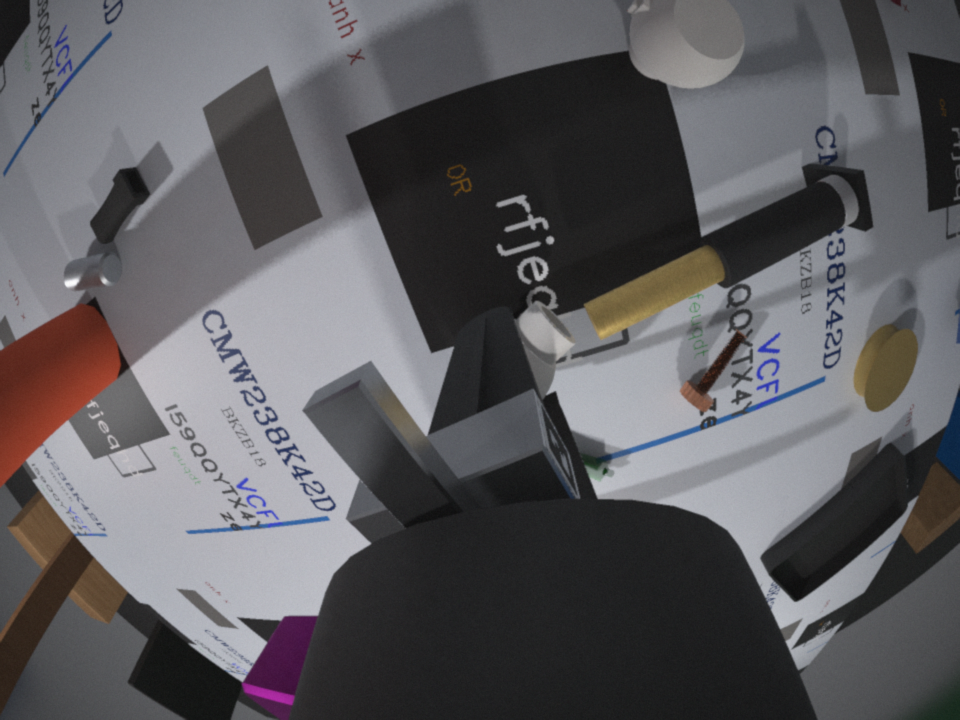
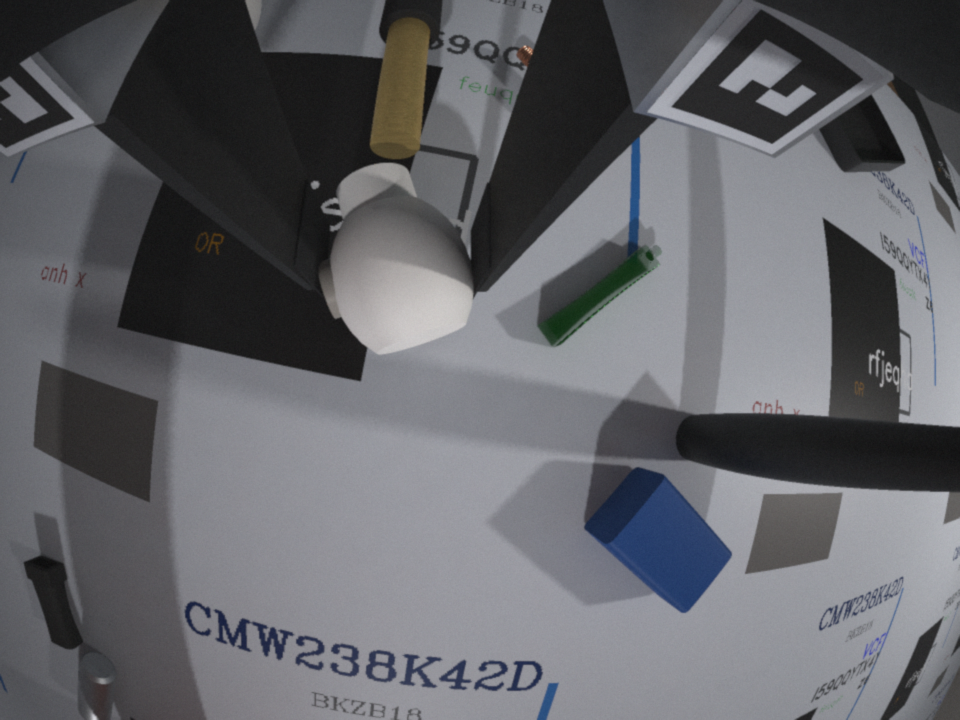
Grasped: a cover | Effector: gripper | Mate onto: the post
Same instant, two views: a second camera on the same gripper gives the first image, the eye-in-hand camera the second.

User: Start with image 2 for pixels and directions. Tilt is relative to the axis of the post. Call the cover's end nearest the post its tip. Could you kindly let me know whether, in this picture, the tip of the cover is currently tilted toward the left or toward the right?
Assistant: The tip is tilted toward the left.
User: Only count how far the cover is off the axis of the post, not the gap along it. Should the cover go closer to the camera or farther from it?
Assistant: Closer
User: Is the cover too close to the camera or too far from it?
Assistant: Too far
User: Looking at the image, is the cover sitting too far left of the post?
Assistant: Yes
